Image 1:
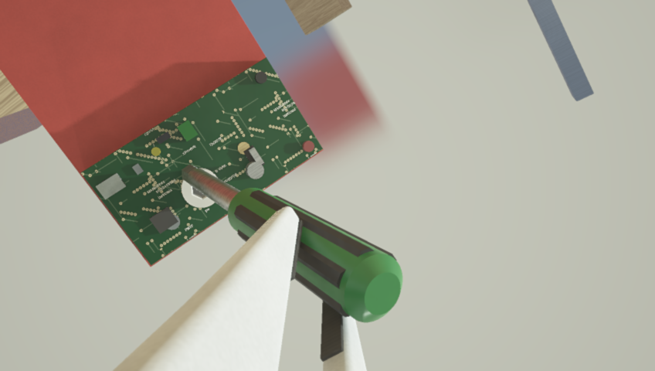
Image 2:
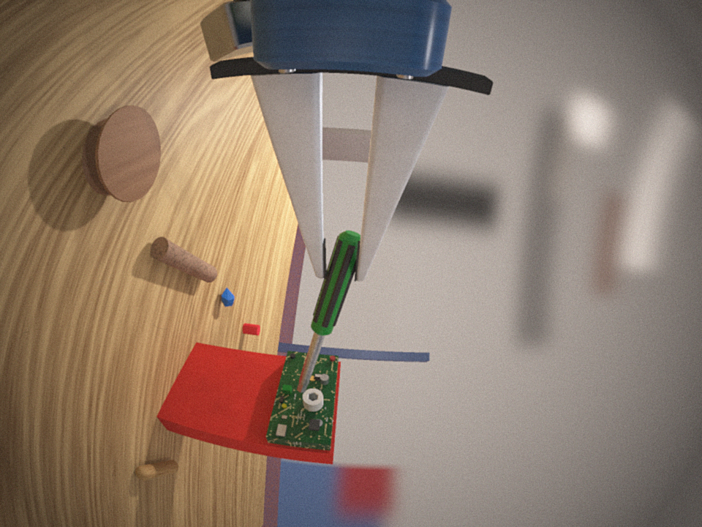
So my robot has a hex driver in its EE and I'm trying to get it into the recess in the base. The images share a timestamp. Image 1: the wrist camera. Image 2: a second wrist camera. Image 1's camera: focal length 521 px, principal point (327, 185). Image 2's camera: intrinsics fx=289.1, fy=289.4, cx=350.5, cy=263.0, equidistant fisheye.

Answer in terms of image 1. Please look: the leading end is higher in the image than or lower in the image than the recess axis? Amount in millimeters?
7.7 mm higher
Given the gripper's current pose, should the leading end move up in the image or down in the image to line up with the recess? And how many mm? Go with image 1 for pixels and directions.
7.7 mm down
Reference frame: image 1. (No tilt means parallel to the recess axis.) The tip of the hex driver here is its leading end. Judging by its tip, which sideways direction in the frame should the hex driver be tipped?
Right
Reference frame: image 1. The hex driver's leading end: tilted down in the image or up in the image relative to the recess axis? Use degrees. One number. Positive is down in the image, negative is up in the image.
-7
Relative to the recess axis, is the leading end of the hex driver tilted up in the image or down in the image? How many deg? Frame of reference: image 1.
7 degrees up
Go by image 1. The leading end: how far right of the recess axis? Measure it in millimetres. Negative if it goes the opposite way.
-5.1
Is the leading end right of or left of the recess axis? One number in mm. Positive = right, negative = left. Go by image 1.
-5.1
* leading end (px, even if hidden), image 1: (189, 173)
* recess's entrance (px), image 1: (201, 188)
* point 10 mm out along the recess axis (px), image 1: (202, 191)
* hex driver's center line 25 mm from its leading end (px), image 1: (209, 185)
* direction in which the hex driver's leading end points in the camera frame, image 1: [-0.52, -0.21, 0.83]
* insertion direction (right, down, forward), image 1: [-0.28, -0.10, 0.95]
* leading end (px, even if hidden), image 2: (301, 389)
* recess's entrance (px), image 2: (312, 396)
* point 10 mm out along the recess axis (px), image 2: (312, 389)
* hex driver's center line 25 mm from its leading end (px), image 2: (308, 368)
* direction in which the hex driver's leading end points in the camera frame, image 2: [-0.31, 0.89, 0.35]
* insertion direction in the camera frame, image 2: [-0.07, 0.86, 0.50]
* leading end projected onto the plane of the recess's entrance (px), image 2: (301, 395)
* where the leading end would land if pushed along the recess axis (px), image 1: (189, 171)
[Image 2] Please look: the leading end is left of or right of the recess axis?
left
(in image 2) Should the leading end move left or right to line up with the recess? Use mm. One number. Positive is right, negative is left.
9.1
